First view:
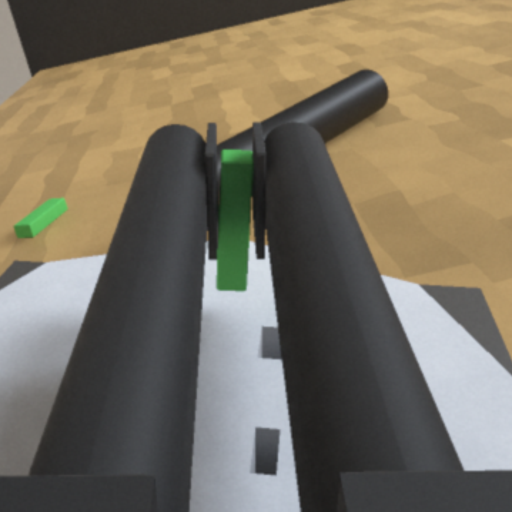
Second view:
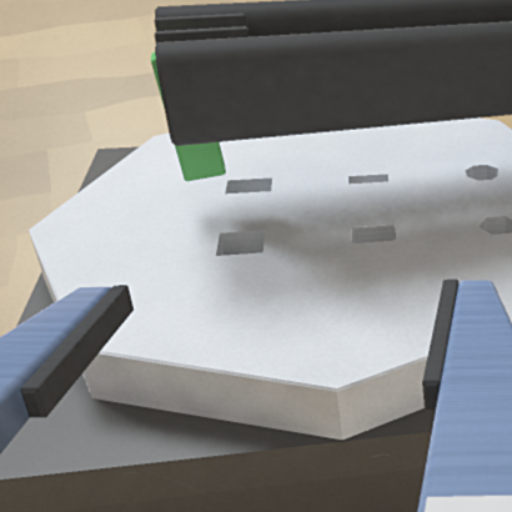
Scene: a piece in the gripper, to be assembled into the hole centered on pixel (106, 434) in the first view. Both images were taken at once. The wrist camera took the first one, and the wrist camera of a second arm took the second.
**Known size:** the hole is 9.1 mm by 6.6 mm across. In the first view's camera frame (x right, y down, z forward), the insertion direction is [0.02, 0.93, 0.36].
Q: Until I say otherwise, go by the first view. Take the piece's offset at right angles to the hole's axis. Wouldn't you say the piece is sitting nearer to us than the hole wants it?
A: No
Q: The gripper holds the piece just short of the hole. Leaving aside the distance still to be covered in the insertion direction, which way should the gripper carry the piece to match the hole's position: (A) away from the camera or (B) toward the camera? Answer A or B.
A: B
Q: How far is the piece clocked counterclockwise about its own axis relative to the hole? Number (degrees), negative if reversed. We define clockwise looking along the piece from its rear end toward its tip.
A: 8
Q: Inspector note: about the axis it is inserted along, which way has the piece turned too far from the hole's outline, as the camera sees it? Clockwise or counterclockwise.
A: counterclockwise
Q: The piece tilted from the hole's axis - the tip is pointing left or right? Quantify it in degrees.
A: Left, 4°
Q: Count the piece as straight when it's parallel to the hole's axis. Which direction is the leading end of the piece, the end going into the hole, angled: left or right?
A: left
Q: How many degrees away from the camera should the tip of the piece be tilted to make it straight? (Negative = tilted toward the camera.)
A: 4°
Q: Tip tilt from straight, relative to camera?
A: 4° toward the camera.
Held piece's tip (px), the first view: (231, 281)
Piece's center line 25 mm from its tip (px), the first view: (236, 163)
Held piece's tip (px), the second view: (205, 173)
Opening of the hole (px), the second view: (373, 233)
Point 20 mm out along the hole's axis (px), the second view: (366, 148)
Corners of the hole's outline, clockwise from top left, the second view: (351, 227), (393, 224), (395, 240), (351, 243)
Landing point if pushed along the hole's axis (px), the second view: (211, 208)
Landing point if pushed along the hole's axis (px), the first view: (231, 317)
